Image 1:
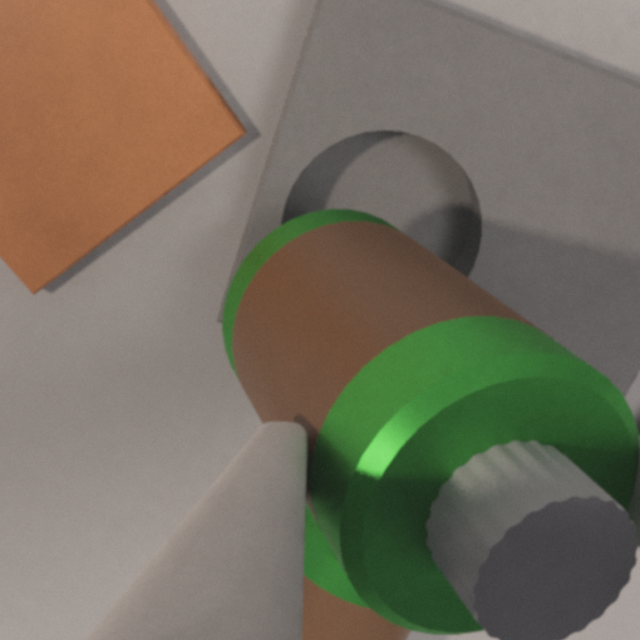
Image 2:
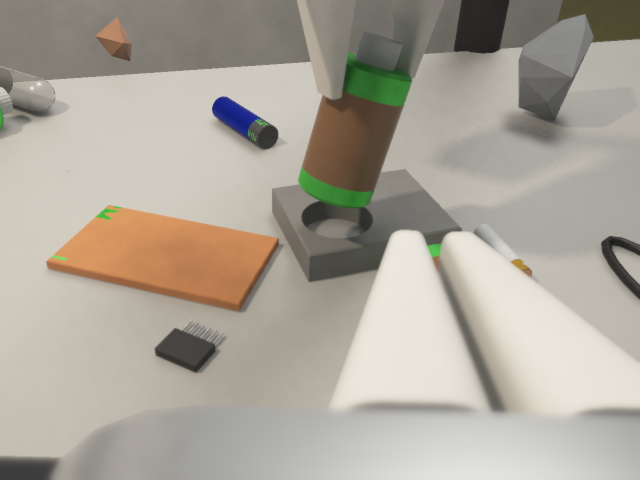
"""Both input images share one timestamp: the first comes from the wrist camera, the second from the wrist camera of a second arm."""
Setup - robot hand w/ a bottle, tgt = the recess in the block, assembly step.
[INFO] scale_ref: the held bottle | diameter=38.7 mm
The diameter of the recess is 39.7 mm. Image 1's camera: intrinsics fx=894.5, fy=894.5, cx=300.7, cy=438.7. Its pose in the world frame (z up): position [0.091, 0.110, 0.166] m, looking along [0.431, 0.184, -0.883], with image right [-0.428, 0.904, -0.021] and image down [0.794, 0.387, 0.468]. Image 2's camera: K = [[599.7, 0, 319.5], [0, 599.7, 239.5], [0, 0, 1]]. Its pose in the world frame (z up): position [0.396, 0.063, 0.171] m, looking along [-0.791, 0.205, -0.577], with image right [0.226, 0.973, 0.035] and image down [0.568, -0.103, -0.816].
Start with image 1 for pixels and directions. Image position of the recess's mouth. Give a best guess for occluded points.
x=380, y=235
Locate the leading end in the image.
x=325, y=314
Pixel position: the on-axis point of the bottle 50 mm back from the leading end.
x=441, y=445
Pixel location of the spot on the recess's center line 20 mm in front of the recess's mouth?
x=387, y=265
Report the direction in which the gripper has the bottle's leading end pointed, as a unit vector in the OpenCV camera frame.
[-0.28, -0.46, 0.84]
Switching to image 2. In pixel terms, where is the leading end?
x=333, y=193
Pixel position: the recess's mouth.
x=337, y=217
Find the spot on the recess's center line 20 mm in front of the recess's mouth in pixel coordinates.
x=339, y=186
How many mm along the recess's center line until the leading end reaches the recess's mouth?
23 mm
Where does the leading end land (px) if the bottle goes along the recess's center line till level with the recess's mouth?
x=331, y=230
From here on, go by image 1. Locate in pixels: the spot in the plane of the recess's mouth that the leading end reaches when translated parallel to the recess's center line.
x=325, y=274
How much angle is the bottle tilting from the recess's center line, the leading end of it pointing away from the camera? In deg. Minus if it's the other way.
-3
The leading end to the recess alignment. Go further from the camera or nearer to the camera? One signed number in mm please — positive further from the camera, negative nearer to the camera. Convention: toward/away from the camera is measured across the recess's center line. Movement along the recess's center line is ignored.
-7
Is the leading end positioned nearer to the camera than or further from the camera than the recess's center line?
further
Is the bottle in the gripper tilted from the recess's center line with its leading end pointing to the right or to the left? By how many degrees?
left, 17°
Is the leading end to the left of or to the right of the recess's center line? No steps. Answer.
left
